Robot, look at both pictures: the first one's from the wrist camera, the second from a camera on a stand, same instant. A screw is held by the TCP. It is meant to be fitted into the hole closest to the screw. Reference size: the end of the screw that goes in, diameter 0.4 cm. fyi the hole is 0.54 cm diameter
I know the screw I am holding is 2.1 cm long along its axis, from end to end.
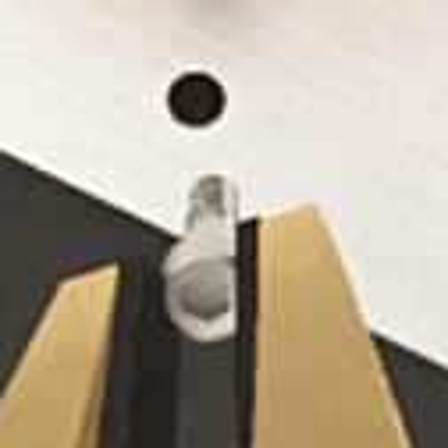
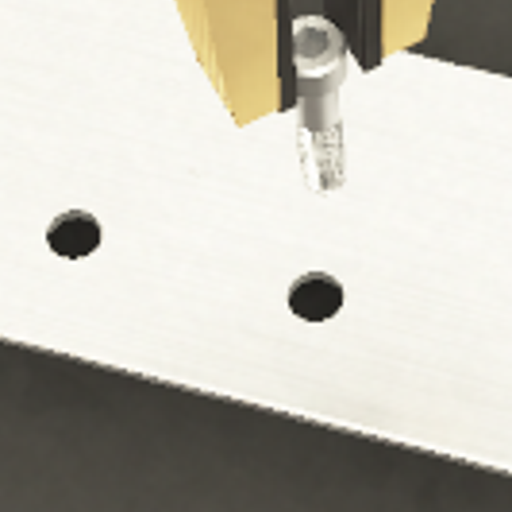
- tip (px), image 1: (213,197)
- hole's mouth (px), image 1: (196,100)
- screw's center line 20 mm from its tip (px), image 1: (207,293)
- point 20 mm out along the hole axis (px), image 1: (190,179)
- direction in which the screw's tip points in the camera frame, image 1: [0.03, -0.12, 0.99]
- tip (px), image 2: (324,177)
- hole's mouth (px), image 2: (315,296)
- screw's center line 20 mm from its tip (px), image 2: (310,48)
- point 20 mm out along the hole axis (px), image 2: (305,189)
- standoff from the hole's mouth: 22.5 mm
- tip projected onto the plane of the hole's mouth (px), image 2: (335,298)
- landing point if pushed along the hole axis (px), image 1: (216,106)

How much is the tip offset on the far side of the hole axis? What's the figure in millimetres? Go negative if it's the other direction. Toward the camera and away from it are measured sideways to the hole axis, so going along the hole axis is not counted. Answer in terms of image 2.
-0.4

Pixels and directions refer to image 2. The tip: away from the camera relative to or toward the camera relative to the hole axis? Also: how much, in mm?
toward, 0.4 mm

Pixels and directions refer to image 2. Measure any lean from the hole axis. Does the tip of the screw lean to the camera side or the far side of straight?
It leans to the camera side, by 2°.

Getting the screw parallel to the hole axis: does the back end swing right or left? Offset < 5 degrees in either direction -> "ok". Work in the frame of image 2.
ok

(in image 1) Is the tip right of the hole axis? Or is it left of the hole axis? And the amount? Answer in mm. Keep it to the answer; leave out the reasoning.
right, 1.8 mm

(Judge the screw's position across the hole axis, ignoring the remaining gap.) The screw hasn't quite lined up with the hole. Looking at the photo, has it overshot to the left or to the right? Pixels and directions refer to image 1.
It has overshot to the right.

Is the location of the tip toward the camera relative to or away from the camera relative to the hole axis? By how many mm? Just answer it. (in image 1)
away, 0.5 mm

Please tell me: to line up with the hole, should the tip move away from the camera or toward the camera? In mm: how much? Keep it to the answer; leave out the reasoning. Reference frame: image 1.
toward, 0.5 mm
